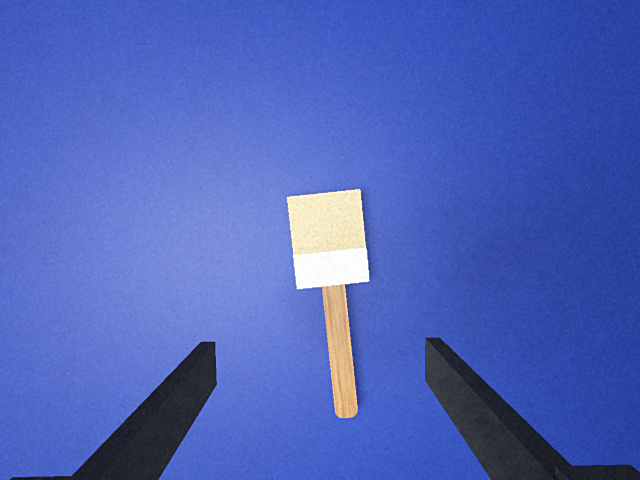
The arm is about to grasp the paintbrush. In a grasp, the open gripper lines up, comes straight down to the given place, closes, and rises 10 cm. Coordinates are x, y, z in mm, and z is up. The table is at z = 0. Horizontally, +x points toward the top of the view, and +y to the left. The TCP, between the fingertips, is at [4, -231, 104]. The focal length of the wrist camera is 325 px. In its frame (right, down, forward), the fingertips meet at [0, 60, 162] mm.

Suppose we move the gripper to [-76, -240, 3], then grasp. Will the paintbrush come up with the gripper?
Yes

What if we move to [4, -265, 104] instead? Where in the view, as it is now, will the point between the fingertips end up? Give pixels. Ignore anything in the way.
[389, 359]

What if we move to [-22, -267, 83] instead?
[385, 388]

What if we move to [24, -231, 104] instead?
[320, 320]

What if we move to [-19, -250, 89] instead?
[356, 388]
